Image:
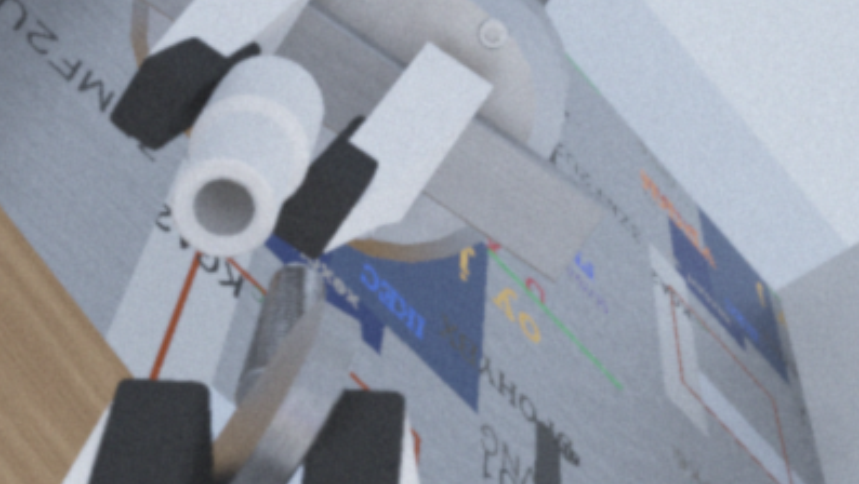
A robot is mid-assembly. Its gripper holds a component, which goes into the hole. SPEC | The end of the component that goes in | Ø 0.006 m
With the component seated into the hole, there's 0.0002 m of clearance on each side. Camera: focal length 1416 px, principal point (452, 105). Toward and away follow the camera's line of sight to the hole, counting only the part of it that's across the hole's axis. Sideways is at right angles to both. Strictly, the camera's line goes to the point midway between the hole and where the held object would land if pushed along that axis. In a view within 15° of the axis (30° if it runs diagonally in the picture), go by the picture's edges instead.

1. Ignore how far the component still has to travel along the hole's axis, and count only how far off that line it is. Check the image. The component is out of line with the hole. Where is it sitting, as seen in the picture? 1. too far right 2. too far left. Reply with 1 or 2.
1

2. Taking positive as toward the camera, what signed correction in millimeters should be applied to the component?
+4.5 mm

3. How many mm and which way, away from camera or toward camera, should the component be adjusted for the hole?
4.5 mm toward the camera.

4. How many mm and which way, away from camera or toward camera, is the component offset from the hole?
4.5 mm away from the camera.
